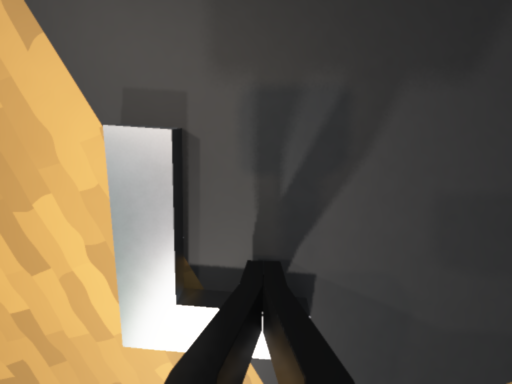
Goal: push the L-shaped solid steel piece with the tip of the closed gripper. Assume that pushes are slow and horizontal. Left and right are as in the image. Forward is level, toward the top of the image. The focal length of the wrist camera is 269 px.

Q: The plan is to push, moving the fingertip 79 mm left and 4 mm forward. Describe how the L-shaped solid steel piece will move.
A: It slides along with almost no turn.

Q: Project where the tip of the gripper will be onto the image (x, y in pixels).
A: [103, 272]

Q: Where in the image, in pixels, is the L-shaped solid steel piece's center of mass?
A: [186, 275]
